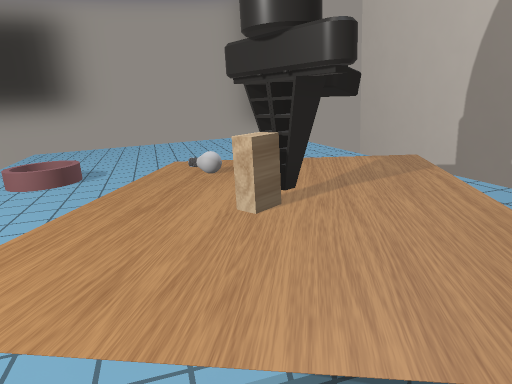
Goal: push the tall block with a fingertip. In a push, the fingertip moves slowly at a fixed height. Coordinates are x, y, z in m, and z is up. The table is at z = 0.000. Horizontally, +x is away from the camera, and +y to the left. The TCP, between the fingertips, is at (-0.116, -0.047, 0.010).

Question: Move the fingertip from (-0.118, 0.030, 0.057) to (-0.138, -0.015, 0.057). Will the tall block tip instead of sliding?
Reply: Yes.
